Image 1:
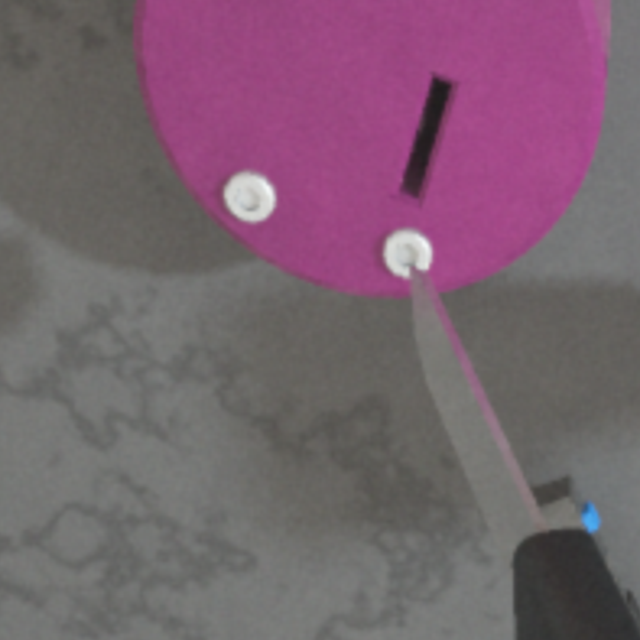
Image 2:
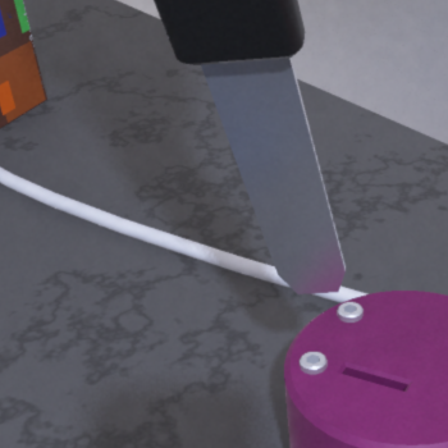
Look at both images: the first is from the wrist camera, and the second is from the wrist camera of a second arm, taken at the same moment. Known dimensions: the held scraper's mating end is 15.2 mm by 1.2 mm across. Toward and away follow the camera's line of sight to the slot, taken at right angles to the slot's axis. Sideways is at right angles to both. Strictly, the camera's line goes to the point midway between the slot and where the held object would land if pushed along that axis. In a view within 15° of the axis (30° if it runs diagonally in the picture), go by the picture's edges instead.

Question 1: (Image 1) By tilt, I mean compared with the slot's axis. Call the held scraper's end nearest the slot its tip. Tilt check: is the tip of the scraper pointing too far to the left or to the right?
left
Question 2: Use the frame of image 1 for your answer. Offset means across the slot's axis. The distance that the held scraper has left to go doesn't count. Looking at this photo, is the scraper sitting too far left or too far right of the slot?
It's sitting too far right.
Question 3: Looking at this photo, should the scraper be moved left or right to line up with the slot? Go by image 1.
It should be moved left.
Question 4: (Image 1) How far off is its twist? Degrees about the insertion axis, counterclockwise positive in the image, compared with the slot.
+20
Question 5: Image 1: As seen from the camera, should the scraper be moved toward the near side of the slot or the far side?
near
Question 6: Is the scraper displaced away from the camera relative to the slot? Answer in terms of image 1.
Yes
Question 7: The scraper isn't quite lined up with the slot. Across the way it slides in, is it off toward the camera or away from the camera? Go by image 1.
away
